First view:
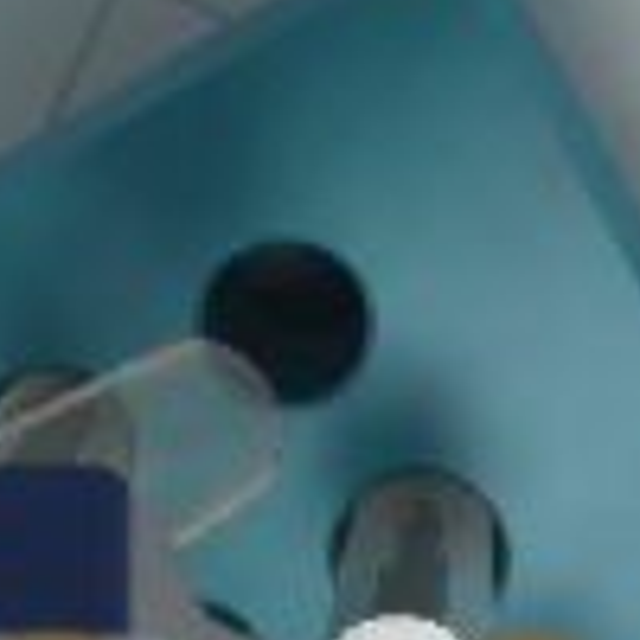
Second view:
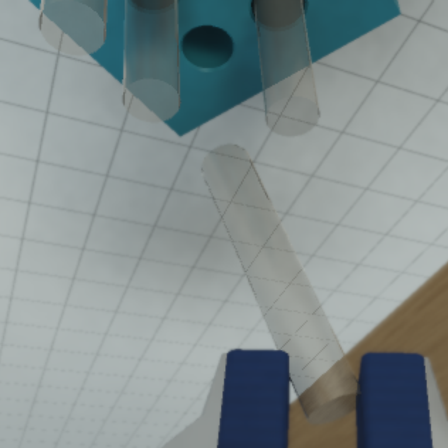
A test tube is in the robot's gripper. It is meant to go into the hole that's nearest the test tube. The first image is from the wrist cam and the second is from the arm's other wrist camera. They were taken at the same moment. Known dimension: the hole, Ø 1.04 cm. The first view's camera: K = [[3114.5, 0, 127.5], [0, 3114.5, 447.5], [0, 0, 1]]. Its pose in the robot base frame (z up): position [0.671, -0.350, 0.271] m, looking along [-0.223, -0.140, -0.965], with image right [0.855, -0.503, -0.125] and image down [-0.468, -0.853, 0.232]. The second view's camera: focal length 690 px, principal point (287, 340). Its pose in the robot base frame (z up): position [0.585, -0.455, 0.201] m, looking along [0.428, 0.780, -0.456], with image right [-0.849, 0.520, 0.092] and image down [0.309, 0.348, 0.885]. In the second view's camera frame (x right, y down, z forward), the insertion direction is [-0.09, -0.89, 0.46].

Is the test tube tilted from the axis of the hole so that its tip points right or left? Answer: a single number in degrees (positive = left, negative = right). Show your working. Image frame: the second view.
Tip at (224, 161)
50 mm back along its center line: (330, 396)
If it were straight, that would be at (240, 418)
The difference has a component of 91.2 px right
At about 6.64 px/mm, that's 91.2 / 6.64 = 13.7 mm
Its tail end leans asin(13.7 / 50) = 16° that way, so its tip points left
=> +16
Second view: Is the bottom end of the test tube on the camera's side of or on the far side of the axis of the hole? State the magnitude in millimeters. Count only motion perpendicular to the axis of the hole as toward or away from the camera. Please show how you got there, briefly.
Tip at (224, 161), hole at (207, 49)
Gap along the axis ≈ 29.3 mm
Pushed straight in, it lands at (216, 50)
Its miss has a component of 1.2 px away from the camera
Scale that way ≈ 4.14 px/mm
Offset = 1.2 / 4.14 = 0.3 mm
=> Far side, 0.3 mm
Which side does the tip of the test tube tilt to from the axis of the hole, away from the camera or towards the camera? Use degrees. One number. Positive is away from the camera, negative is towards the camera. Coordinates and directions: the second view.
+1
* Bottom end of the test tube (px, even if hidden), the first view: (207, 423)
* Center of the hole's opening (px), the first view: (283, 323)
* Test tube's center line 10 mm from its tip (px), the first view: (132, 467)
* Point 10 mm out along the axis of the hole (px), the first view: (270, 356)
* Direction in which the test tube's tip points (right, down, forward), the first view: [0.39, -0.22, 0.89]
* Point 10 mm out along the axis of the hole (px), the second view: (209, 84)
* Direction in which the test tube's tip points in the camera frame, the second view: [-0.36, -0.82, 0.44]
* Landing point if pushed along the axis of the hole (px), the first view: (255, 316)
